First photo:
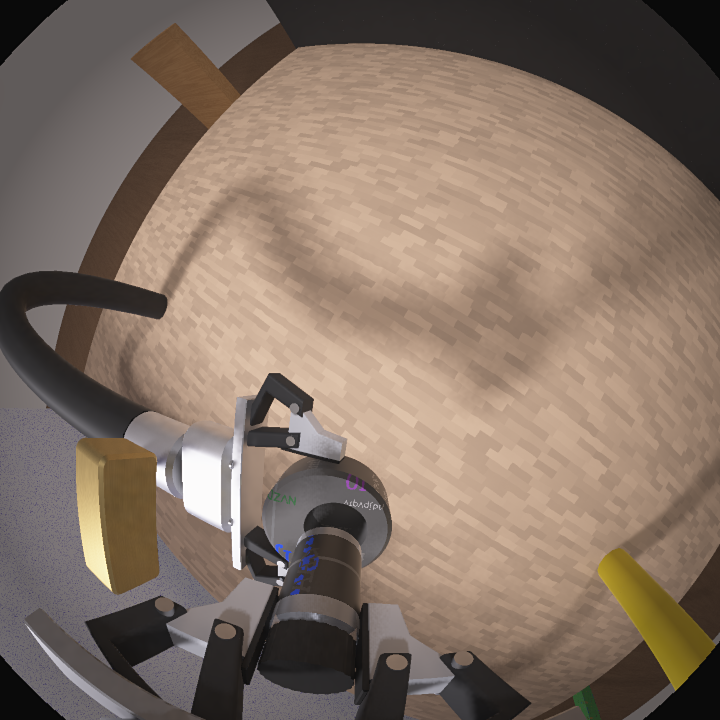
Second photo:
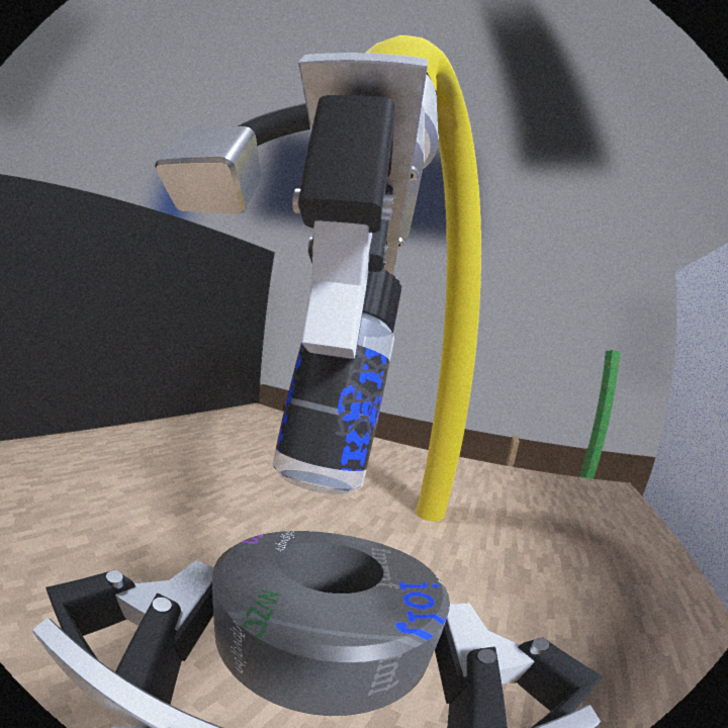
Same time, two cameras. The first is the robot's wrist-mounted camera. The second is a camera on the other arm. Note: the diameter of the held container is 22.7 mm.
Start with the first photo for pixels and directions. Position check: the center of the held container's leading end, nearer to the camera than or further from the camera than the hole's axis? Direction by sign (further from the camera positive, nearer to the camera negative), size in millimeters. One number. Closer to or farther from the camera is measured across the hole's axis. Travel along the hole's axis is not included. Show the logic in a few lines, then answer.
The first photo: leading end at x=329, y=547, hole at x=335, y=529
The second photo: leading end at x=316, y=481, hole at x=330, y=564
Let g be the gap along the axis, d the offset away from the first photo's camera, and s the offset to the right in the first photo
s ≈ -1.0 mm
In the first photo it looks 7.2 mm out along the axis: 0.55 g + 0.83 d + 0.01 s = 7.2
In the second photo it looks 19.8 mm out along the axis: 0.87 g - 0.02 d + 0.49 s = 19.8
Solving: g = 23.2 mm, d = -6.7 mm
=> -6.7

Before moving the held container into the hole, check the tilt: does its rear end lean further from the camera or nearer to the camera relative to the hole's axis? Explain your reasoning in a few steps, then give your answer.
Leading end at x=329, y=547
50 mm back along its center line: x=306, y=669
If it were straight, that would be at x=307, y=663
The difference has a component of 6.0 px further from the camera
At about 1.78 px/mm, that's 6.0 / 1.78 = 3.4 mm
Its rear end leans asin(3.4 / 50) = 4° that way, so its leading end points nearer to the camera
=> Further
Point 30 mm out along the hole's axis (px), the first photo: x=328, y=573
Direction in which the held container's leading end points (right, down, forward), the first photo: [0.04, -0.05, 1.00]
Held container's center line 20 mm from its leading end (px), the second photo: x=333, y=403
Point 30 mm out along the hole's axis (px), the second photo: x=347, y=458
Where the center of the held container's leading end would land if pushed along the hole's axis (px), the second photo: x=305, y=561
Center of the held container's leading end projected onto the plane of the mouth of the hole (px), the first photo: x=335, y=516
